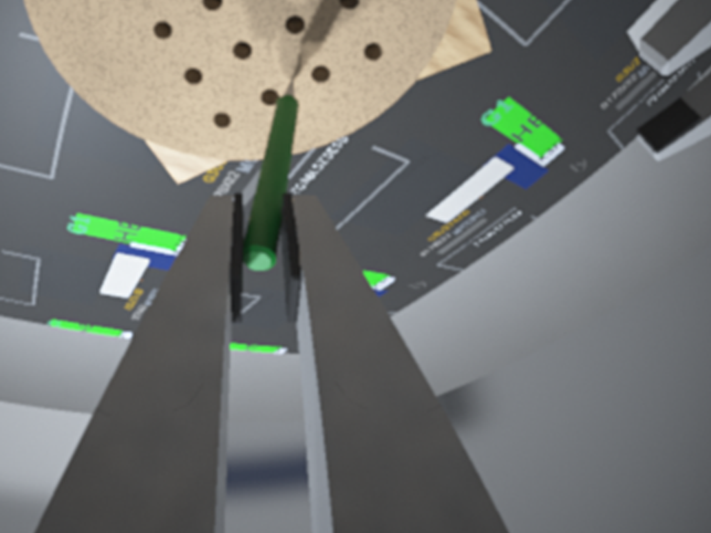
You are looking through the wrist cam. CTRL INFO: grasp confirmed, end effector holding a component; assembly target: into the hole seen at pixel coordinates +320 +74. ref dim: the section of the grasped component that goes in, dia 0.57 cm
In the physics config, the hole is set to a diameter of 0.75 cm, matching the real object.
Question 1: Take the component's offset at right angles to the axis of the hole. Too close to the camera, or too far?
Too far.
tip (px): [292, 81]
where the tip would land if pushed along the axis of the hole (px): [292, 81]

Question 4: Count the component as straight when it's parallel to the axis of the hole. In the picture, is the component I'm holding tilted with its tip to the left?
No

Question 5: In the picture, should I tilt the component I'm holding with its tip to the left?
Yes
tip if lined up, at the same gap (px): [320, 74]
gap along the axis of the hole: 0.2 mm

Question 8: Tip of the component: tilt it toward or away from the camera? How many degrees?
Away, 3°

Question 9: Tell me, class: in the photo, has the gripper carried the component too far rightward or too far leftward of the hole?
It has carried it too far leftward.

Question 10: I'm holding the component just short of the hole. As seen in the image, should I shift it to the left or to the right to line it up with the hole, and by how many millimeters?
To the right, 11.1 mm
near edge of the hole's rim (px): [319, 65]
